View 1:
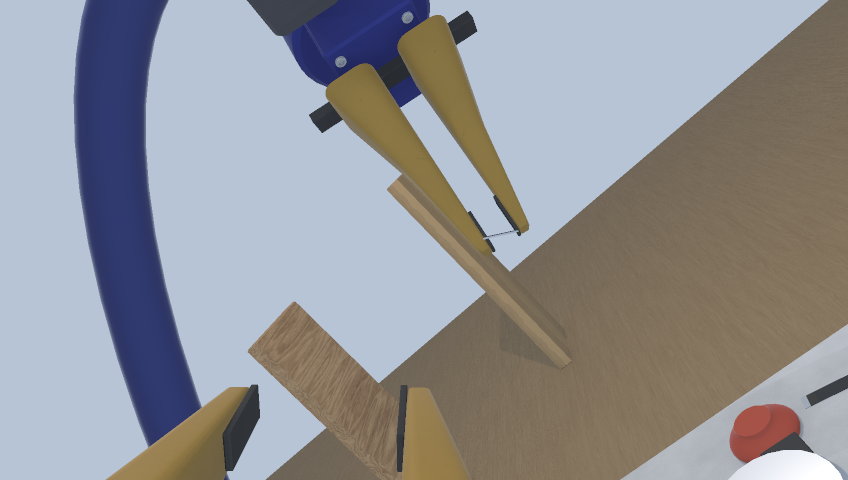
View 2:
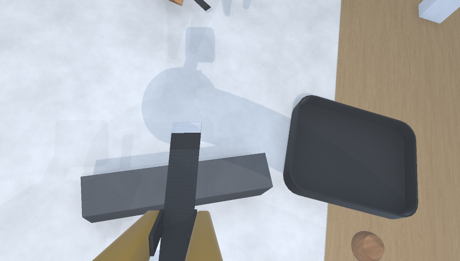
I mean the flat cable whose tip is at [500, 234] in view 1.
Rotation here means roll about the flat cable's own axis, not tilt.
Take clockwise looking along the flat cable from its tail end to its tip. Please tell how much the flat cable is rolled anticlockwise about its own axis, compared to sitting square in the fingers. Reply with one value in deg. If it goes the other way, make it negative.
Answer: +19.9
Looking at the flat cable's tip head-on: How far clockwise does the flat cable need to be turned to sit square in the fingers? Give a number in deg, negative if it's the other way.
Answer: -19.9
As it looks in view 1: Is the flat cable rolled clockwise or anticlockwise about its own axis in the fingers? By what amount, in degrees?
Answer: 19.9° clockwise
